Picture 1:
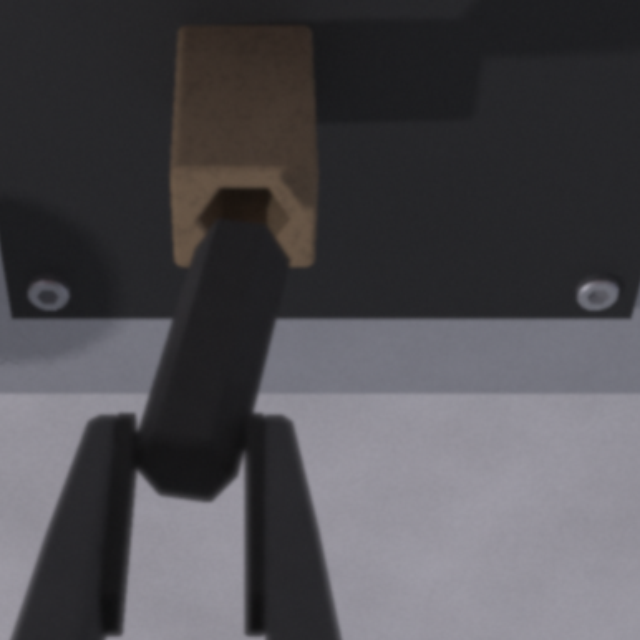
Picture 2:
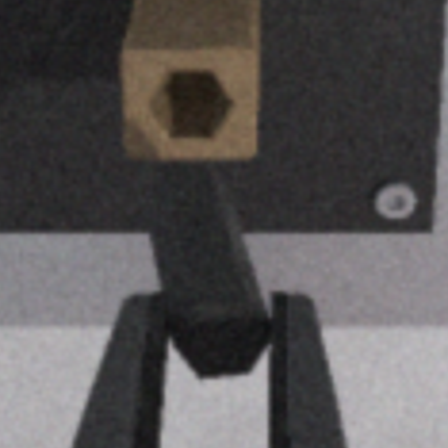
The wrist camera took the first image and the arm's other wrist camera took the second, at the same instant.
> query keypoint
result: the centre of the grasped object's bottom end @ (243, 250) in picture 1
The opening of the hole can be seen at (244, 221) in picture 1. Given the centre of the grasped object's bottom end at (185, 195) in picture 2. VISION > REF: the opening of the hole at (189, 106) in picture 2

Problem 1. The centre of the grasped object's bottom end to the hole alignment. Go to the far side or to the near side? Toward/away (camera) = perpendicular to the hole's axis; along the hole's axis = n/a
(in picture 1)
Far side
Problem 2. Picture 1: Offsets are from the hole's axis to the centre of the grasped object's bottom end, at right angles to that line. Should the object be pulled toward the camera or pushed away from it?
pushed
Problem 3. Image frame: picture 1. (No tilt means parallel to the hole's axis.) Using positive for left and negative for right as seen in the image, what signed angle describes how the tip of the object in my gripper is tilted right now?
-10°
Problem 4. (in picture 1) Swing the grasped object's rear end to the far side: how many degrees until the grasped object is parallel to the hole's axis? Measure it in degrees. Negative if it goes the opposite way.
0
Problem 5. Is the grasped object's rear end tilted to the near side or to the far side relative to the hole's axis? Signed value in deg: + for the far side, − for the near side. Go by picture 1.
0
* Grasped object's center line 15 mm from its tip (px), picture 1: (212, 363)
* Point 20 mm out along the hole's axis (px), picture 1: (243, 363)
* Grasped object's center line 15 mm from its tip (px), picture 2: (204, 269)
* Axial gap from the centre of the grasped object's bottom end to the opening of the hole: 10.5 mm
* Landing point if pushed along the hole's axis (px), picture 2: (190, 150)
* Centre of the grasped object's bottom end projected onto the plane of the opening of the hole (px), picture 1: (243, 179)
